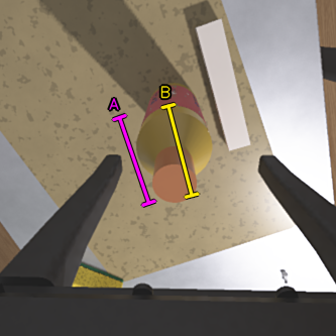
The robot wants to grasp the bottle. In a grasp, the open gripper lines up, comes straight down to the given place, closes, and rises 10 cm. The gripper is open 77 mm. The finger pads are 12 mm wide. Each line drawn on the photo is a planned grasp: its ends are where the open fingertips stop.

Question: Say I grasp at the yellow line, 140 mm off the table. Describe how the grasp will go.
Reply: It's held firmly, and lifts cleanly.
